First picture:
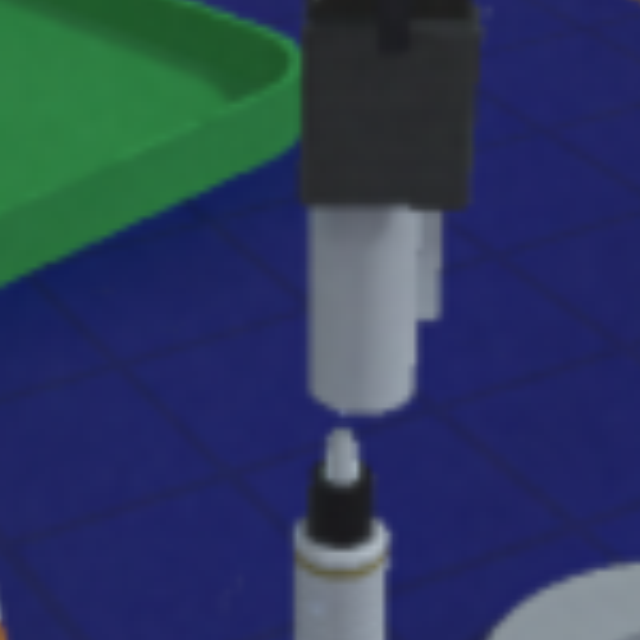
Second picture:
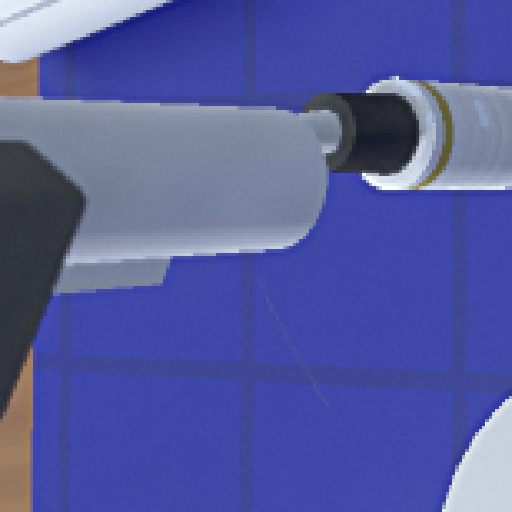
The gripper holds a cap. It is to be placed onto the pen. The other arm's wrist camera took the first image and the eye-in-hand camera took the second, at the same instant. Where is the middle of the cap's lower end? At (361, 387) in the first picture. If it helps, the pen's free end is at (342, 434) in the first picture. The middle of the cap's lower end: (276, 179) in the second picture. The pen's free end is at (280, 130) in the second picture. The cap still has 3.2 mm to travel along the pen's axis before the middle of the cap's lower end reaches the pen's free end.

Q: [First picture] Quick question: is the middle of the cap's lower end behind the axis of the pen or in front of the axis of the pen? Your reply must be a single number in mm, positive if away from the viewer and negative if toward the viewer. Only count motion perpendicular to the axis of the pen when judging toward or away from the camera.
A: 4.8
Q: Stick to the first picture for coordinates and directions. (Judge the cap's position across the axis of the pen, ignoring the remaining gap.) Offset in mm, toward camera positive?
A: -4.8 mm
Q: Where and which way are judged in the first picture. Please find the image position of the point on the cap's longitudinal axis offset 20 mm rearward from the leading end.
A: (364, 229)
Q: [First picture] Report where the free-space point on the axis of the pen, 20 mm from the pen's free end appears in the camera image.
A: (344, 278)
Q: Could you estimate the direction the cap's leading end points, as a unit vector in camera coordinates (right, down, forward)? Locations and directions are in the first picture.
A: [0.02, 0.85, 0.52]
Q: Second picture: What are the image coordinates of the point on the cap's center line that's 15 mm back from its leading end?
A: (123, 181)
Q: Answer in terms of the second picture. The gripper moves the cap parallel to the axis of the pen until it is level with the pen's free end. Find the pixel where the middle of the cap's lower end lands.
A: (305, 178)
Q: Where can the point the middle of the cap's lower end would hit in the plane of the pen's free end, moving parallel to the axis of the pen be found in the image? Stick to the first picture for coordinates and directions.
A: (360, 411)
